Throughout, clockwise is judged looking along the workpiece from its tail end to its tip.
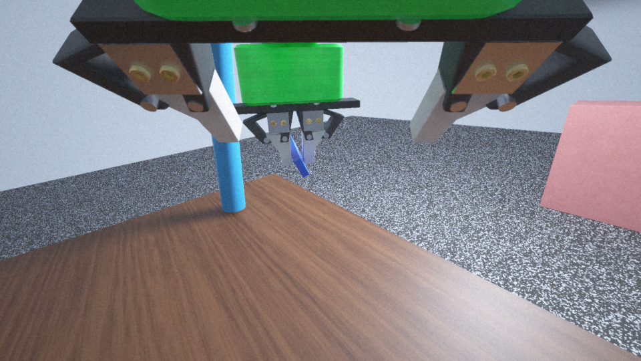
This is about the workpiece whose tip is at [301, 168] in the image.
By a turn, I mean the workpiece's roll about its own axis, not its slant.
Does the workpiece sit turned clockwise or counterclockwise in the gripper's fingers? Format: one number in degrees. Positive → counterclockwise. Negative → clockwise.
-24.9
